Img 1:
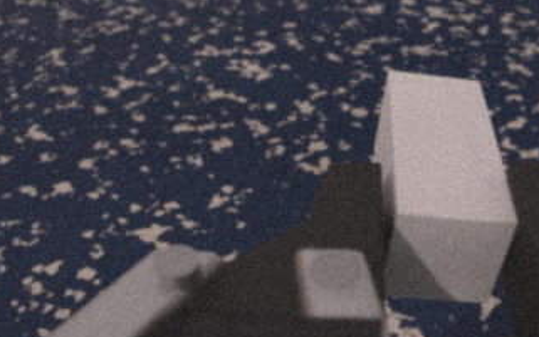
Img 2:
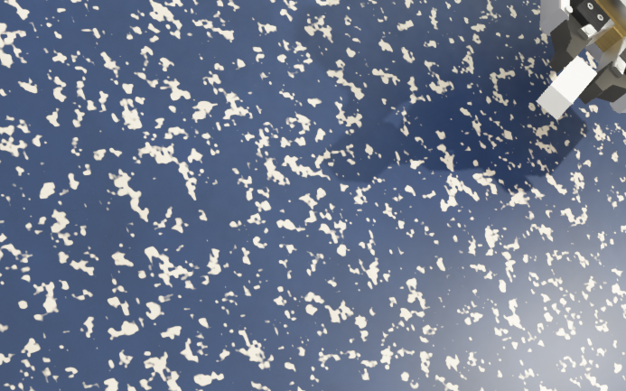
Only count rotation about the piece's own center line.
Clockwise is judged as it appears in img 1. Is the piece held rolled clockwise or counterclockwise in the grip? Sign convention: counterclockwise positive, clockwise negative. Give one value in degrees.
-7
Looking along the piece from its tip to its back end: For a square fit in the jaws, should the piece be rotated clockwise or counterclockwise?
Clockwise
